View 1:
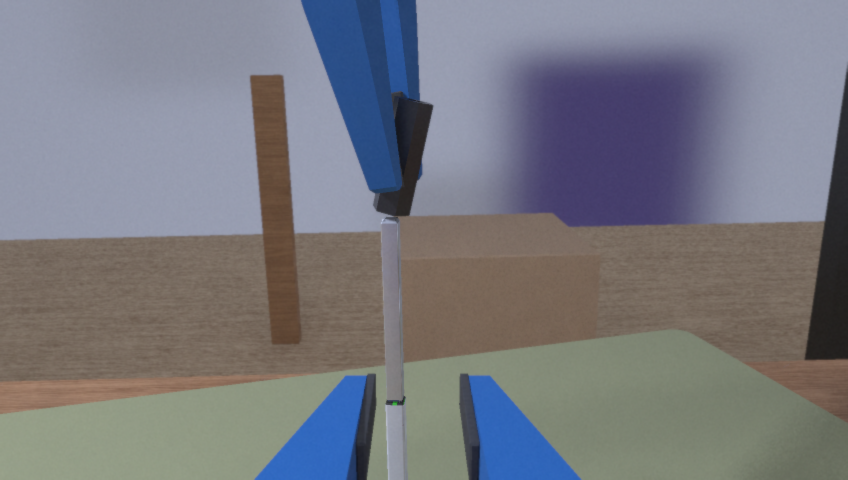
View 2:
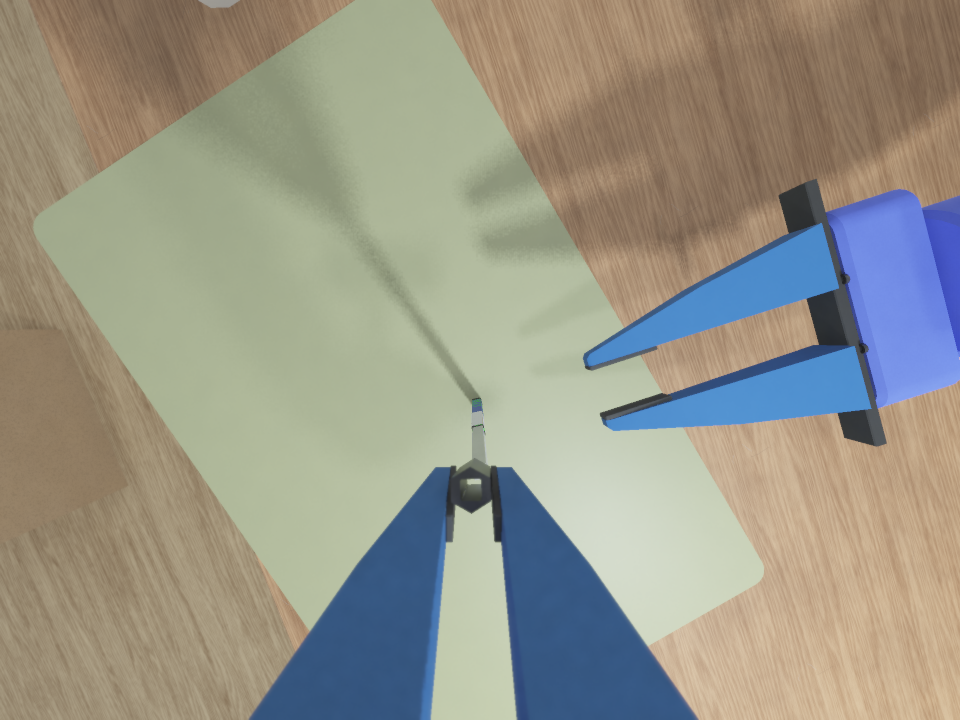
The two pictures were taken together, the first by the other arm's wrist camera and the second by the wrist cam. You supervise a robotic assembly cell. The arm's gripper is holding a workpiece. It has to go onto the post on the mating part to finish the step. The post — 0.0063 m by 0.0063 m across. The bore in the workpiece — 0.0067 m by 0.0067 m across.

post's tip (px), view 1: (390, 218)
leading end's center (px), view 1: (390, 211)
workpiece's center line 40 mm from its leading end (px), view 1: (413, 103)
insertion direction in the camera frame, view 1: [0.02, 0.97, 0.24]
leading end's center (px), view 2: (475, 475)
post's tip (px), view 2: (480, 472)
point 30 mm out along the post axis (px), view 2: (481, 501)
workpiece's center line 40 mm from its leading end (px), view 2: (470, 489)
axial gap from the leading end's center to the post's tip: 2.1 mm
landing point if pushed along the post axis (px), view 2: (475, 474)
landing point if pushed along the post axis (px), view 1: (391, 216)
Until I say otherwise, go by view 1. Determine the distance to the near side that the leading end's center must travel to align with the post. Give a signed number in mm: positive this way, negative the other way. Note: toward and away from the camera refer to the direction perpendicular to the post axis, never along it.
2.2
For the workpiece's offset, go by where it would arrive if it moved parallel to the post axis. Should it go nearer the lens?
Yes
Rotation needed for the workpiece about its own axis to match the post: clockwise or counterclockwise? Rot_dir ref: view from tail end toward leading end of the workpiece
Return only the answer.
counterclockwise
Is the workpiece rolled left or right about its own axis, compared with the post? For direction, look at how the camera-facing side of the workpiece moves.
left
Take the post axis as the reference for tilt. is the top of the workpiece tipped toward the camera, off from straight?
yes
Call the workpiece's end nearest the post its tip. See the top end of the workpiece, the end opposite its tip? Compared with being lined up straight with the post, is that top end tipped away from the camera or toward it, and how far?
Toward the camera, 3 degrees.
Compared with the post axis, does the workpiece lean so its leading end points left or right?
left
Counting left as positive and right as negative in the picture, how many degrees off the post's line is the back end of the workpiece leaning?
-13°
